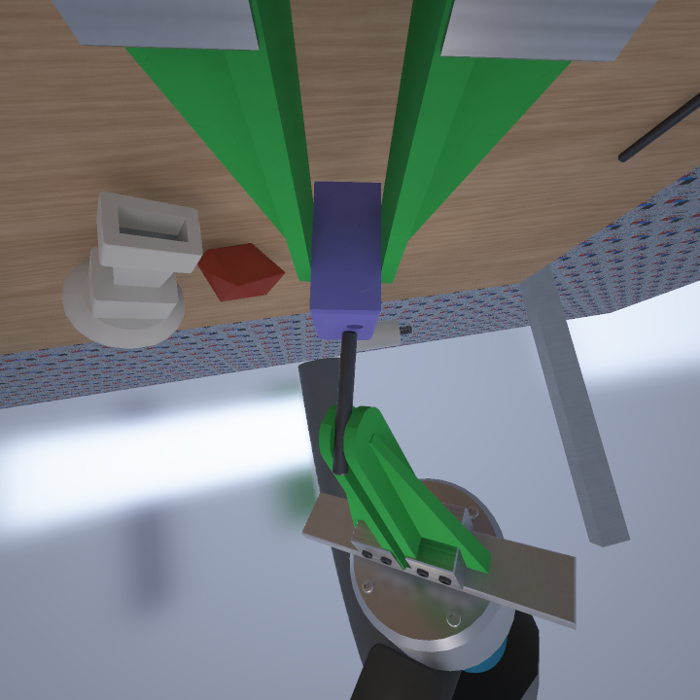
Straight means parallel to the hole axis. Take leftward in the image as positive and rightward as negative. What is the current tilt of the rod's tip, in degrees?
-3°
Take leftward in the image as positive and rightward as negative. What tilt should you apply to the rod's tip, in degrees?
3°
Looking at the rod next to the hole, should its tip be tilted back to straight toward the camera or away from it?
Its tip should be tilted back away from the camera.
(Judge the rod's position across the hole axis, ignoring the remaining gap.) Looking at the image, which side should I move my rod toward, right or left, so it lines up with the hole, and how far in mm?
Right, 1 mm
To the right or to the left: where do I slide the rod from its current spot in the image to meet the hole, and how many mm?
To the right, 1 mm
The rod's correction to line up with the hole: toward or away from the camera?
Toward
